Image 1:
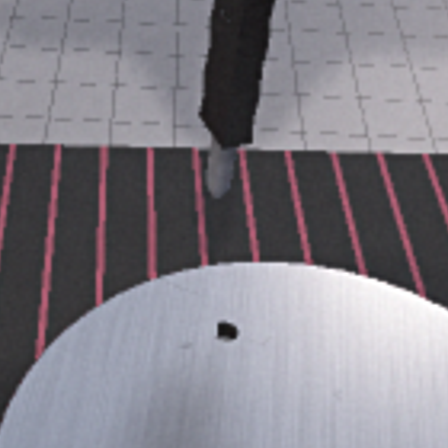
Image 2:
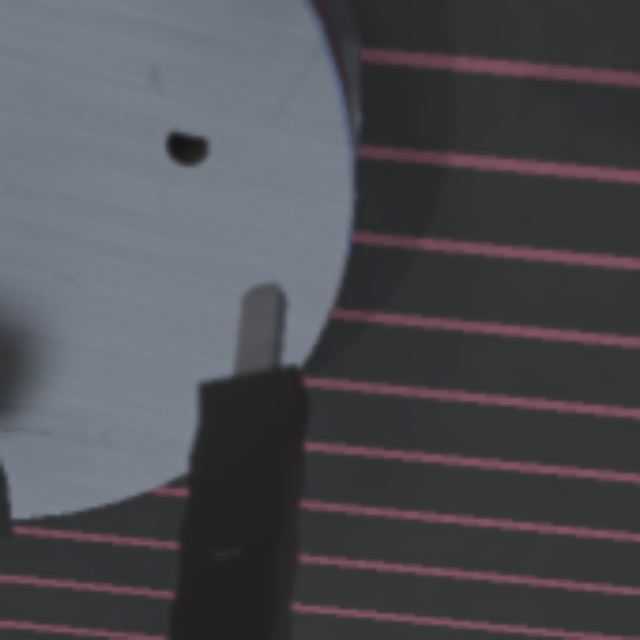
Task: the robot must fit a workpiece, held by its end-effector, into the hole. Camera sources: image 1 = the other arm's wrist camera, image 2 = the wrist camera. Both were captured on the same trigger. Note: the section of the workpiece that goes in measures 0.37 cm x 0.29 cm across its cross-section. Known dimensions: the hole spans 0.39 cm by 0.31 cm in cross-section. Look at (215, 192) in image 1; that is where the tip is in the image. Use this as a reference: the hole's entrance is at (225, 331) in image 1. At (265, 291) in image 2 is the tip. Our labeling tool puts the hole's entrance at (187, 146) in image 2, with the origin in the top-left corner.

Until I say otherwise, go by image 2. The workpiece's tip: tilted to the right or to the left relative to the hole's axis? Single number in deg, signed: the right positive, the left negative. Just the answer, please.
0
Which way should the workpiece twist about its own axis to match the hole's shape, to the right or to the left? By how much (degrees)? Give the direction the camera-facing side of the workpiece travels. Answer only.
Right, 30 deg
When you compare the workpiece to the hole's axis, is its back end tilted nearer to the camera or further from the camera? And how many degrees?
Further, 1 deg
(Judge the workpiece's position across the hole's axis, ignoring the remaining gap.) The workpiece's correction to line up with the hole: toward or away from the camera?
Away
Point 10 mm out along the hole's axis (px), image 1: (232, 286)
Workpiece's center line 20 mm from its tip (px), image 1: (232, 74)
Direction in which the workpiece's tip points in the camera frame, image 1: [-0.02, 0.73, 0.68]
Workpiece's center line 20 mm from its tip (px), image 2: (246, 480)
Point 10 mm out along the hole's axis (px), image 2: (175, 223)
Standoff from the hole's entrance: 20.6 mm
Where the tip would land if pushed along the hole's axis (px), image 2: (283, 124)
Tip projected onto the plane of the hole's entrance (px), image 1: (203, 291)
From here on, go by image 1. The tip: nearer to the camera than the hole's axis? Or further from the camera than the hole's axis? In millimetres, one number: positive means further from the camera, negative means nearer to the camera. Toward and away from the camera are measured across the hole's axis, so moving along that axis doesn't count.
7.6
